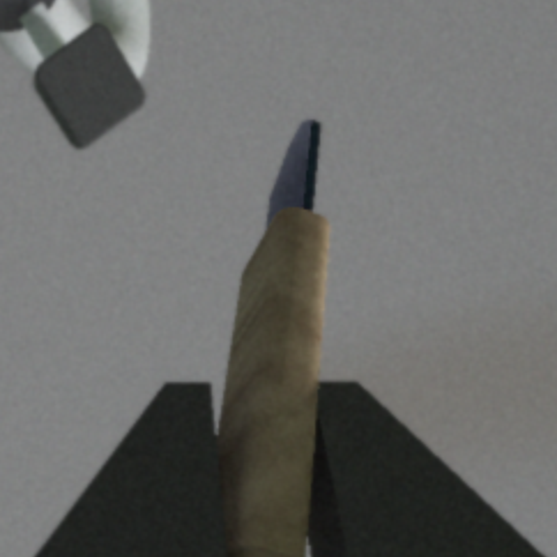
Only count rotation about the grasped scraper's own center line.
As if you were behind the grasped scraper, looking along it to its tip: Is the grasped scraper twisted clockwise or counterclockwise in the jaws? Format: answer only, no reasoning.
Clockwise
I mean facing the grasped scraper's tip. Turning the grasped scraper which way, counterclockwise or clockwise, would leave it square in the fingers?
Clockwise
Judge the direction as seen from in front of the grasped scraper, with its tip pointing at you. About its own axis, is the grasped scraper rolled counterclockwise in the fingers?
Yes
